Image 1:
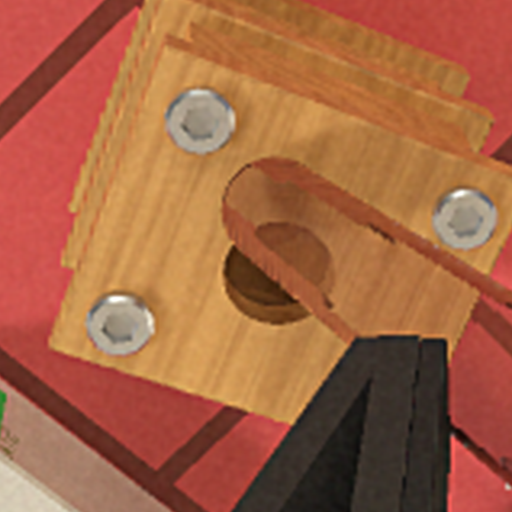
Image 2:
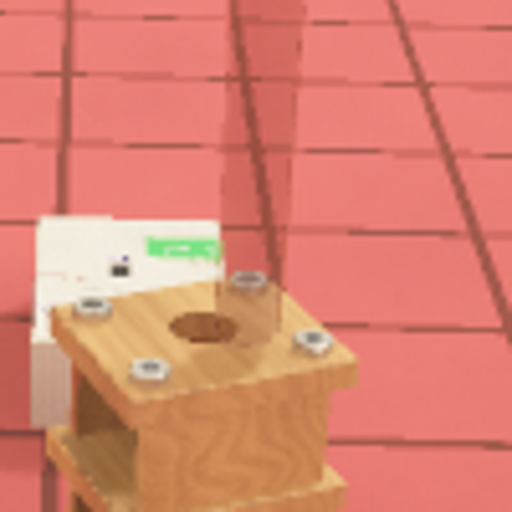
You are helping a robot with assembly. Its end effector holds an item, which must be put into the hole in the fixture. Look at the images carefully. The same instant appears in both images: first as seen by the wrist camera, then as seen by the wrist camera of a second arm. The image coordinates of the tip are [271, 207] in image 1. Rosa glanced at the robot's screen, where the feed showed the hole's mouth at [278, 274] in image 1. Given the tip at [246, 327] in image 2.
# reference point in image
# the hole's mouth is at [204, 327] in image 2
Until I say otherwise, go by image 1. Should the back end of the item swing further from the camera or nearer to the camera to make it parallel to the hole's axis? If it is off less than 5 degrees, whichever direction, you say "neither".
Further

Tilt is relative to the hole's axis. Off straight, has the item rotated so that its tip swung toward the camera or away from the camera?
Away from the camera

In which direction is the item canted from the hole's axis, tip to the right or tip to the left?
Left

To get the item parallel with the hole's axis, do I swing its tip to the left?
No

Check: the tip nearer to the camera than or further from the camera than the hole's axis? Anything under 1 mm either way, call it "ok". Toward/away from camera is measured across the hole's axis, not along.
Nearer

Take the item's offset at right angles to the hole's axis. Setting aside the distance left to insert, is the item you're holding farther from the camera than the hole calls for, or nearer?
Nearer

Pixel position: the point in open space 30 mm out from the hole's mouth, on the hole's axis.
[299, 402]

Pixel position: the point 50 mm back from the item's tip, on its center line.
[439, 330]

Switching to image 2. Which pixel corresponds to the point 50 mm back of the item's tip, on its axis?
[263, 62]

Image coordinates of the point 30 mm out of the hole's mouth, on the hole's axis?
[214, 154]

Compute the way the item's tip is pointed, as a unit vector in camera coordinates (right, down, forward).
[-0.01, 0.73, 0.69]

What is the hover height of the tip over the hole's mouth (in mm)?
2.9 mm

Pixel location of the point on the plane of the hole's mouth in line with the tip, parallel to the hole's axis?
[245, 343]

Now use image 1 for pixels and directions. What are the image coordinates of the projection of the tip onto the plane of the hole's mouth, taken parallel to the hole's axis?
[270, 197]

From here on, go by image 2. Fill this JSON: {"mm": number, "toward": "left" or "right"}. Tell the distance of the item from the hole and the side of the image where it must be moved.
{"mm": 6.8, "toward": "left"}
